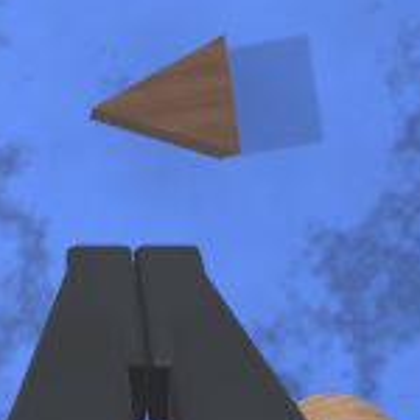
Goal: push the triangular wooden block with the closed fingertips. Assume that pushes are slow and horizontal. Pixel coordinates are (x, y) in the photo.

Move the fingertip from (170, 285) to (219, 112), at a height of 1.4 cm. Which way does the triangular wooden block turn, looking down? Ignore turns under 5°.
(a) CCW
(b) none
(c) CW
a
